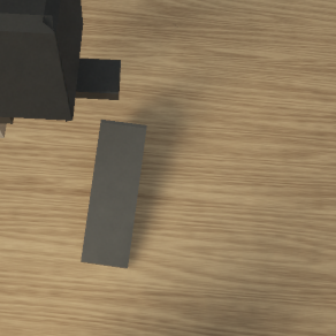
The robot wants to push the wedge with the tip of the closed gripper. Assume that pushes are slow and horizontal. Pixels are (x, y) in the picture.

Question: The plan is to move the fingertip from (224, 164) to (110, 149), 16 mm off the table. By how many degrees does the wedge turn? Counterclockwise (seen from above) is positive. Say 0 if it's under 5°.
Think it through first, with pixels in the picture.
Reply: In the picture, it goes mostly left.
The center of mass is at (116, 179).
The push's line passes above the center of mass.
Pushing left, above the center of mass, turns it counterclockwise.
Answer: 33
